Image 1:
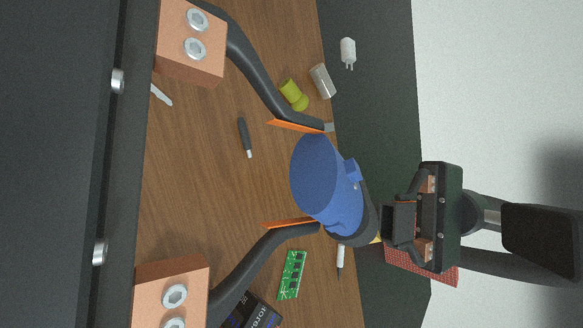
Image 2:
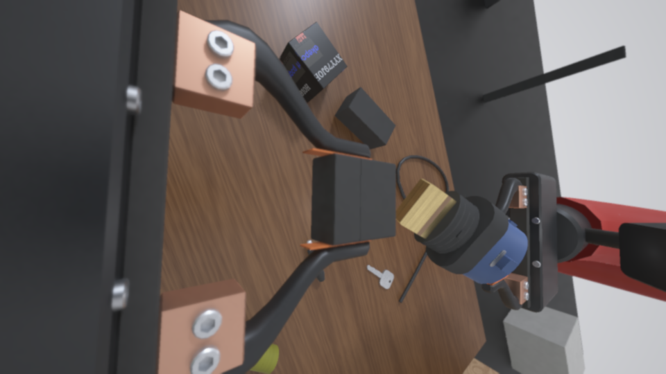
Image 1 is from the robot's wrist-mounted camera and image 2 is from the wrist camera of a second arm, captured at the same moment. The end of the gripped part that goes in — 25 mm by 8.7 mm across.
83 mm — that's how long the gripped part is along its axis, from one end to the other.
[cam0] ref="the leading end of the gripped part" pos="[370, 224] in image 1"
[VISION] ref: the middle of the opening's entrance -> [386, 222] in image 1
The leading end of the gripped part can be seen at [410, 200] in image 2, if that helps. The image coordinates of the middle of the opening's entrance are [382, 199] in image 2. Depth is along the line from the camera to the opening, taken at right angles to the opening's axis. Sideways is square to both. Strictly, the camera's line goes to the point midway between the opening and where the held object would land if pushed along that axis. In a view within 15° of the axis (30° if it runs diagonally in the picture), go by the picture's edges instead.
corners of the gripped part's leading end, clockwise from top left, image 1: [360, 210], [371, 207], [381, 241], [369, 243]
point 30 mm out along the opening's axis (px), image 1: [363, 226]
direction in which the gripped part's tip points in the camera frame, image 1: [0.57, 0.50, 0.65]
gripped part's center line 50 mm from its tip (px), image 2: [467, 237]
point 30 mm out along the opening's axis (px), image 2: [419, 200]
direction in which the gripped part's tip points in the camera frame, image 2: [-0.81, -0.46, -0.36]
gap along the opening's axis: 21.5 mm
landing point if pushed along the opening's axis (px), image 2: [382, 199]
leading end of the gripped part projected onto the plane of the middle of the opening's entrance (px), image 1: [386, 222]

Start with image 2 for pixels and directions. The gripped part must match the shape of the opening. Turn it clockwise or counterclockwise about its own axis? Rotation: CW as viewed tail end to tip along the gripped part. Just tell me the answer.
clockwise

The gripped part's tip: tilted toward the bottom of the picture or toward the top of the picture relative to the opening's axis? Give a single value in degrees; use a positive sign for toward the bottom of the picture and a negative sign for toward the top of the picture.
-25

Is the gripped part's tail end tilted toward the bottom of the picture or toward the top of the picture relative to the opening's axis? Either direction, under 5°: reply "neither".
down

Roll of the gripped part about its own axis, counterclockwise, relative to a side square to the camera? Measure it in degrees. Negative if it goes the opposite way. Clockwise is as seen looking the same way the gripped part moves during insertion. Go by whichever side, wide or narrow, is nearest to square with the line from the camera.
4

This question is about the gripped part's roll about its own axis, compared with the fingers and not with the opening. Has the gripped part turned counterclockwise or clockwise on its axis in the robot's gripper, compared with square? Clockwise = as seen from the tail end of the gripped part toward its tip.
counterclockwise

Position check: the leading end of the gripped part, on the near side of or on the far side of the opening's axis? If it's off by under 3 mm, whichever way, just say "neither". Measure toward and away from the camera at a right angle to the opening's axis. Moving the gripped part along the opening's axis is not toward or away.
neither

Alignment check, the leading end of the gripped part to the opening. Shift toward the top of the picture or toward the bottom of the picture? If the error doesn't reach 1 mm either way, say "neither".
neither

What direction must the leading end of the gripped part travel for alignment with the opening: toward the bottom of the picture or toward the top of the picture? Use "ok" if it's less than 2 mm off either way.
ok

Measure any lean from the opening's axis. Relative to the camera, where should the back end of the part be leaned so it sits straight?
Away from the camera

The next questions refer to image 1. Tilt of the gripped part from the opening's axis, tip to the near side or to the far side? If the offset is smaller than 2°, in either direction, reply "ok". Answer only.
far side

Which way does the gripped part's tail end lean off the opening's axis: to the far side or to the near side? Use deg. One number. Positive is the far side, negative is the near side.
-21
